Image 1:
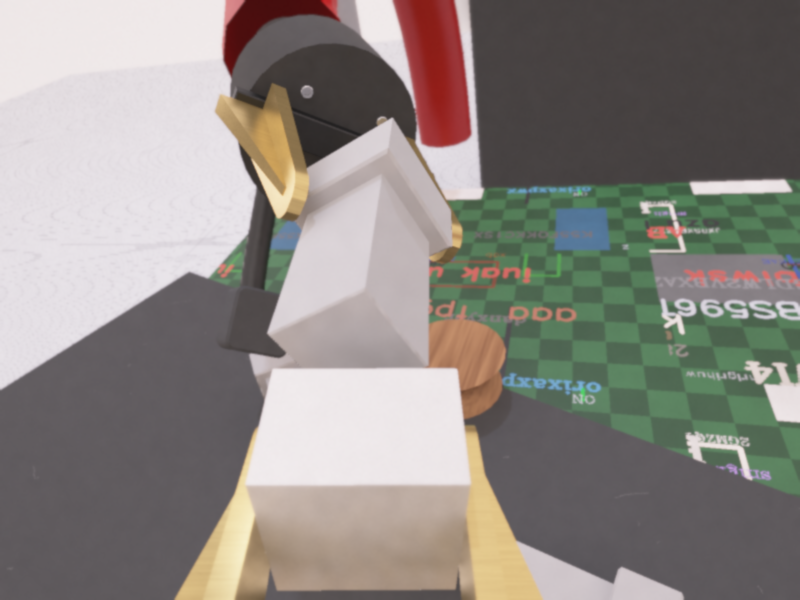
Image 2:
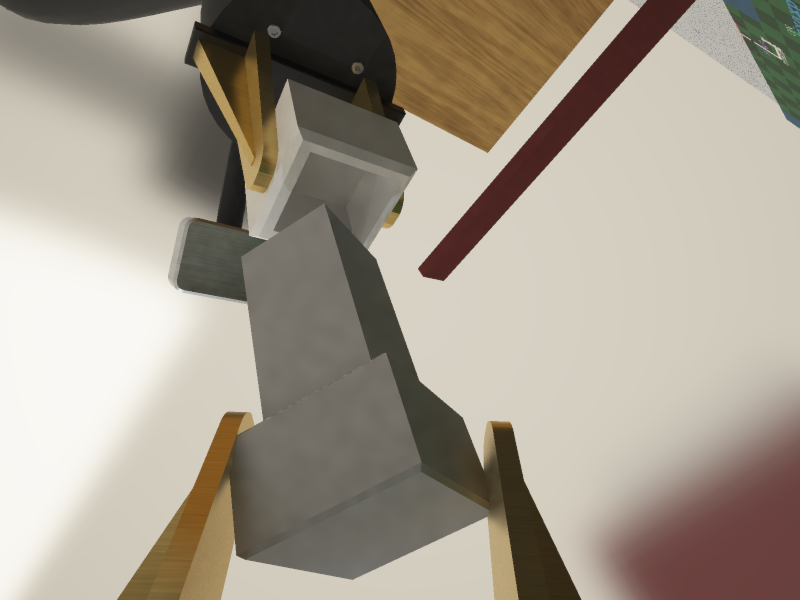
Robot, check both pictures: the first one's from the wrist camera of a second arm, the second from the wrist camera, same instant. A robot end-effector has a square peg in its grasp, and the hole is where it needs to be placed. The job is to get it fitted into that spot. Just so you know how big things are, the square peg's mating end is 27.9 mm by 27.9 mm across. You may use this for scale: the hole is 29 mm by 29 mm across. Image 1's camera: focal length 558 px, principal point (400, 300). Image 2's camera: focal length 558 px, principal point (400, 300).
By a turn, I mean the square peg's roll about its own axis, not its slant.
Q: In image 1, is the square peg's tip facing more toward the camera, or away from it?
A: Toward

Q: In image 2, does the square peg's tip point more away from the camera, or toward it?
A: Away

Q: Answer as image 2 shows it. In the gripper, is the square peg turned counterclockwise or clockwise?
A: Counterclockwise

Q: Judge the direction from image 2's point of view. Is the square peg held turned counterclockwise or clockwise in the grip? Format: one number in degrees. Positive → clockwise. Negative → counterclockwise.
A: -29.6

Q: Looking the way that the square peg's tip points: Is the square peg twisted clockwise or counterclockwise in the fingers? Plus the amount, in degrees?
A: 29.6° counterclockwise
